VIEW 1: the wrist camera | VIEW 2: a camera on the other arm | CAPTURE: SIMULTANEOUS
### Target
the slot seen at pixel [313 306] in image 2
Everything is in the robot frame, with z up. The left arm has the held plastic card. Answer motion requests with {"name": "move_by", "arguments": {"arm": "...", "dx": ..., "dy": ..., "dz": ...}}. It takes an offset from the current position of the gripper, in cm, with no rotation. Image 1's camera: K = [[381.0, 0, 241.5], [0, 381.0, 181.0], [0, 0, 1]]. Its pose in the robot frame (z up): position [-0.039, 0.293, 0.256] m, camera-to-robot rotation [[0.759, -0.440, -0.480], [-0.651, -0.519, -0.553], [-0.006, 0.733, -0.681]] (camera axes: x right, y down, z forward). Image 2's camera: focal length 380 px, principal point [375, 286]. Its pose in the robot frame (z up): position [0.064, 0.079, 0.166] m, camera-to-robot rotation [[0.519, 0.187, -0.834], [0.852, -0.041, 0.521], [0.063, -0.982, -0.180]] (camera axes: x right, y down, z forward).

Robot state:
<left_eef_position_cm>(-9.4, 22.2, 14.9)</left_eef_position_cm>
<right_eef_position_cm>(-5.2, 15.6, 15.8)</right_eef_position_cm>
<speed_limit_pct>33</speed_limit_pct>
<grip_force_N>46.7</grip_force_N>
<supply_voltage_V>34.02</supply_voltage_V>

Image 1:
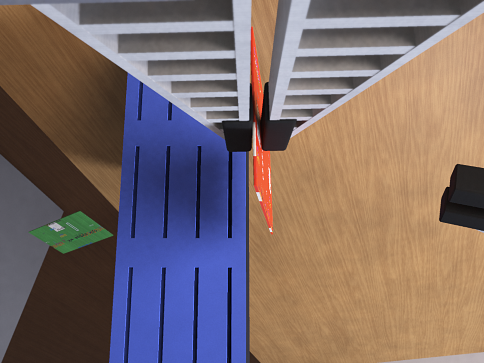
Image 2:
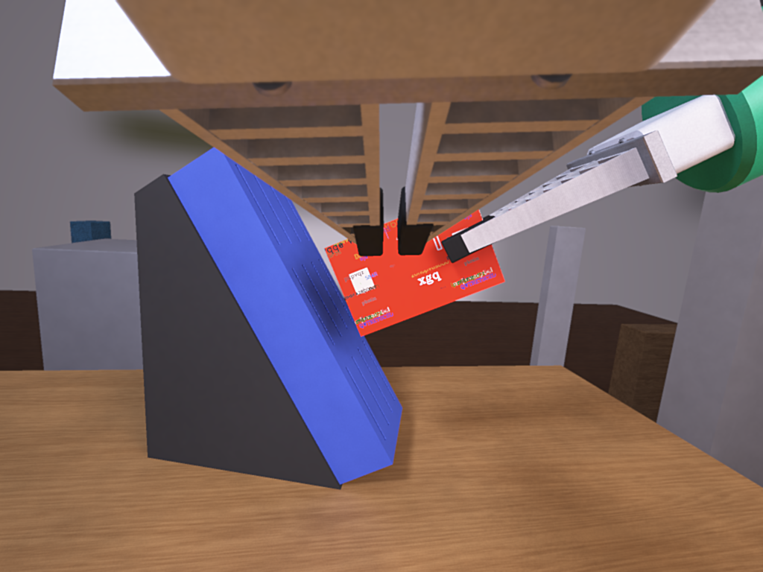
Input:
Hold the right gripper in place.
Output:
{"name": "move_by", "arguments": {"arm": "right", "dx": 0.0, "dy": 0.0, "dz": 0.0}}

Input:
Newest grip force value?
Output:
46.7 N
